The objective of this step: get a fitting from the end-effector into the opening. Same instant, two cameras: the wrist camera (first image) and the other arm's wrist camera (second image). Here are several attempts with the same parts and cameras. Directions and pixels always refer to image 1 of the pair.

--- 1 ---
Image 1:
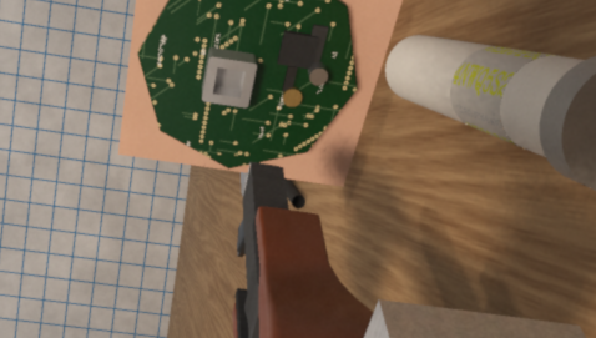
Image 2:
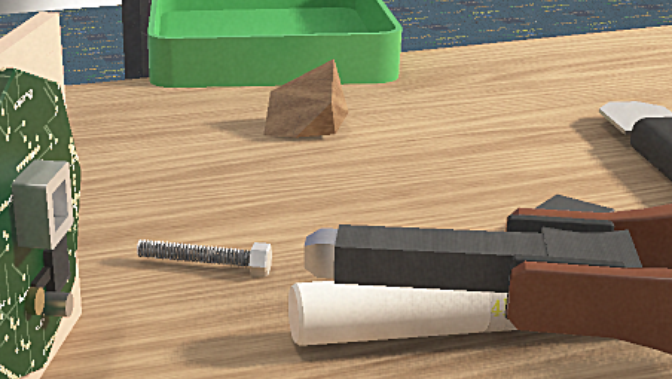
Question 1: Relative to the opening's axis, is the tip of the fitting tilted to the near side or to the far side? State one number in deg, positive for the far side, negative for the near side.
1
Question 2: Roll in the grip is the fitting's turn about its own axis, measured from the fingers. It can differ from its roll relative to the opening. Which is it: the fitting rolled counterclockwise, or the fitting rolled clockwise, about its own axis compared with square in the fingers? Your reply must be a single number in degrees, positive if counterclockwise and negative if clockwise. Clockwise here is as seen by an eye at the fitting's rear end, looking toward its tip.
0
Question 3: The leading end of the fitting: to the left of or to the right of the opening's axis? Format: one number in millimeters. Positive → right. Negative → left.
6.2
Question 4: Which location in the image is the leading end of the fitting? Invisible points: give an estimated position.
(261, 171)
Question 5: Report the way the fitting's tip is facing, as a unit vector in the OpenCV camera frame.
[0.01, -0.61, 0.79]

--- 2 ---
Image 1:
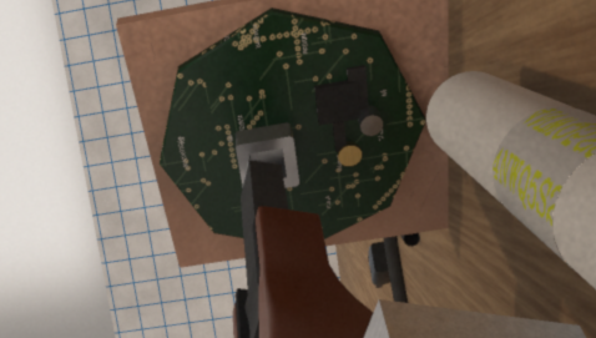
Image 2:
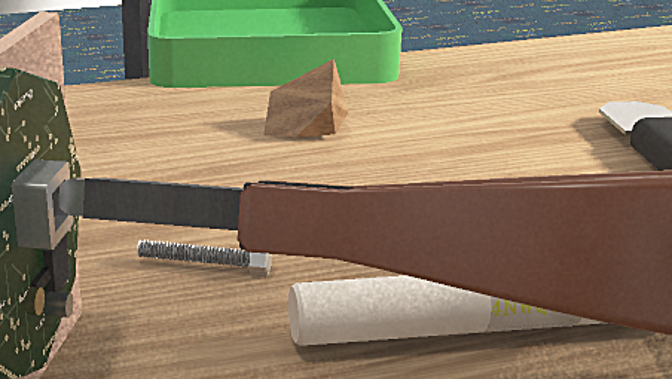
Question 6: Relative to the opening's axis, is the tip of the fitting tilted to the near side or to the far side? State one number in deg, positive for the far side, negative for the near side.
0
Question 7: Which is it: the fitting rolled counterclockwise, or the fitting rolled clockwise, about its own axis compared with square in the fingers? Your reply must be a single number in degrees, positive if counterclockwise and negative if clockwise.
0
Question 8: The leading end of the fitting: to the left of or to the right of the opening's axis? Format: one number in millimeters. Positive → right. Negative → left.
-2.2
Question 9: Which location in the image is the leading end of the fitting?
(259, 168)
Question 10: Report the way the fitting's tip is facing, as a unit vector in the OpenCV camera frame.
[-0.01, -0.62, 0.78]

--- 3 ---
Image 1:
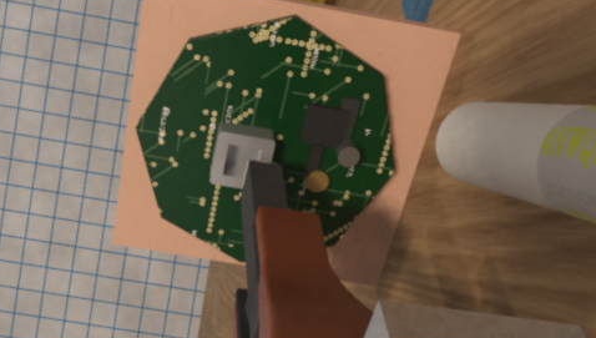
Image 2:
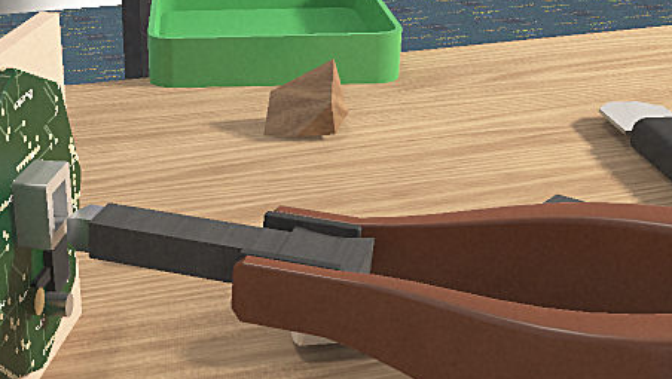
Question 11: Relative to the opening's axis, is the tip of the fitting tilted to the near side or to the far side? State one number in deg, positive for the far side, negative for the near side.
-6
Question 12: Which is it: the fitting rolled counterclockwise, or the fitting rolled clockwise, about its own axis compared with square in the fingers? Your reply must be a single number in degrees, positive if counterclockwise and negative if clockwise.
0
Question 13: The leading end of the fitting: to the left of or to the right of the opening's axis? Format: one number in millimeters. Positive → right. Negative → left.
4.1
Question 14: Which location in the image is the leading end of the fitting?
(259, 168)
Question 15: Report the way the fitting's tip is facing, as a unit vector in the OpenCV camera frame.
[-0.01, -0.62, 0.78]

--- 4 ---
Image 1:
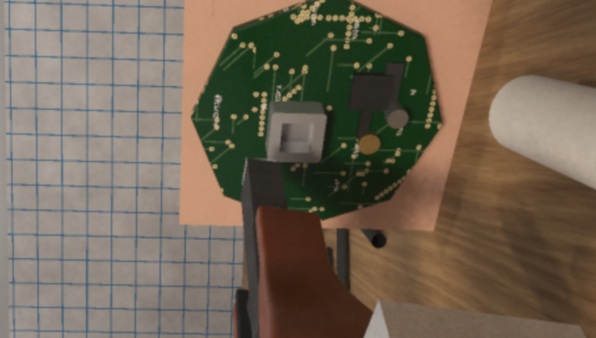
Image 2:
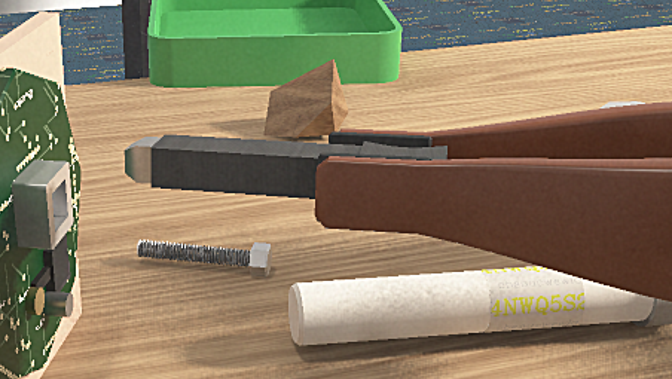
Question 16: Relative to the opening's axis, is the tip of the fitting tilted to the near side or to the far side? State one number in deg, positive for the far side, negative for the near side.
-1
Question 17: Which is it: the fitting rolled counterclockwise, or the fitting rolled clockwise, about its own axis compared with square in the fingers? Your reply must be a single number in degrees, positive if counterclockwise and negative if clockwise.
3
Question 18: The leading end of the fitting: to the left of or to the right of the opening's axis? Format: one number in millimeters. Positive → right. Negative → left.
-10.6
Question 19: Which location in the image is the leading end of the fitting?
(258, 166)
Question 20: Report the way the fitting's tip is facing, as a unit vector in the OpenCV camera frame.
[-0.02, -0.63, 0.77]

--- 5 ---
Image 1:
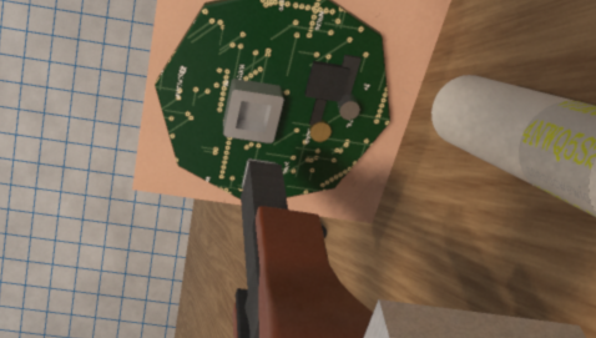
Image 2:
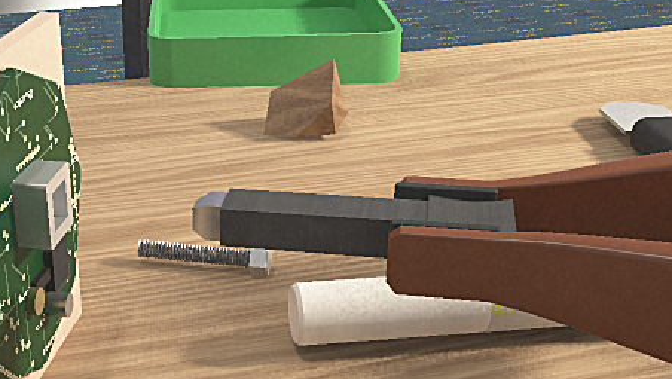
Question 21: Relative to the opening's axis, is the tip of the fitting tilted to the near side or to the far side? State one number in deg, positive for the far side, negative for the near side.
0
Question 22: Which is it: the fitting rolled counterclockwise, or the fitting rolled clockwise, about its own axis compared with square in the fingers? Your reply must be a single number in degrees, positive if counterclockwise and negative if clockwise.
0
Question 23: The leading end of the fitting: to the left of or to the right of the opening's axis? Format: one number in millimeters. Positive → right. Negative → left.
0.0
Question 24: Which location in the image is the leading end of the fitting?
(259, 168)
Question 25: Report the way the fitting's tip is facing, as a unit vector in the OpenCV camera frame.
[-0.01, -0.62, 0.78]

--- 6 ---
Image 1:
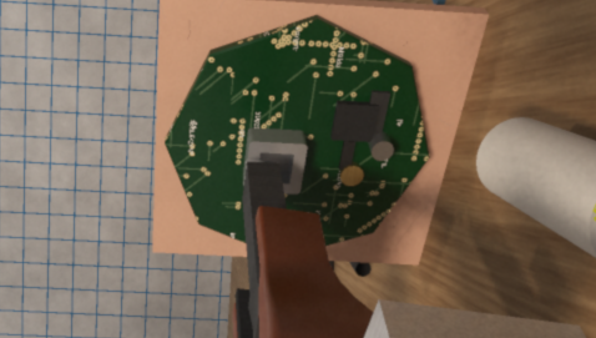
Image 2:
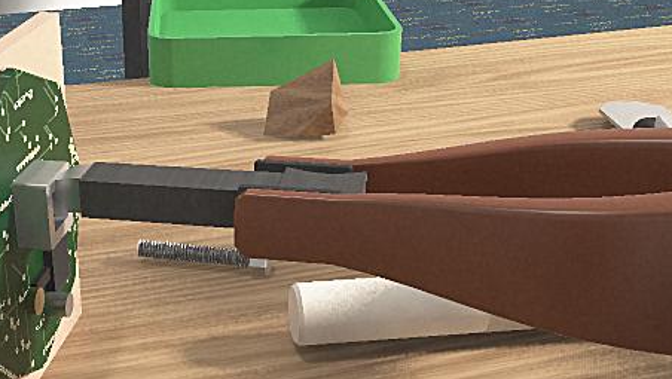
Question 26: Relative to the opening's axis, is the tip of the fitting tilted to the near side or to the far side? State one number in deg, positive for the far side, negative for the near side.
0
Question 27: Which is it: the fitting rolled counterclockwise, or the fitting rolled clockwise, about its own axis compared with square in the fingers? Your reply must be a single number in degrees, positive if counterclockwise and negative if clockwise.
6
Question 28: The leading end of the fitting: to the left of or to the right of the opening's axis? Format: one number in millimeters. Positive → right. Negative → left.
-3.9
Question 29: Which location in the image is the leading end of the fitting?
(259, 168)
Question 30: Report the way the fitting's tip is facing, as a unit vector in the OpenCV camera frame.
[-0.01, -0.62, 0.78]
